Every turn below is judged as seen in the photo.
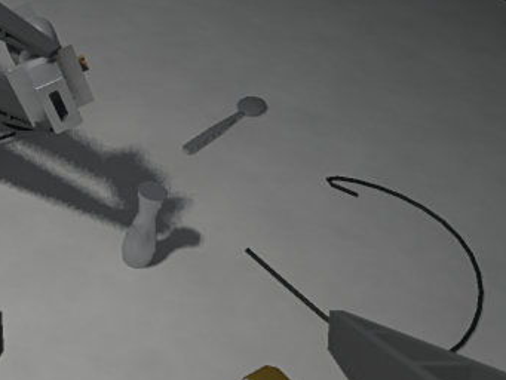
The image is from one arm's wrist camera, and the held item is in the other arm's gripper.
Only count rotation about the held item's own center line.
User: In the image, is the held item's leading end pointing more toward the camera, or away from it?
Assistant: toward
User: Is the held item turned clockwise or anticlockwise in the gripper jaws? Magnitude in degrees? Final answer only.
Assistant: 21° anticlockwise
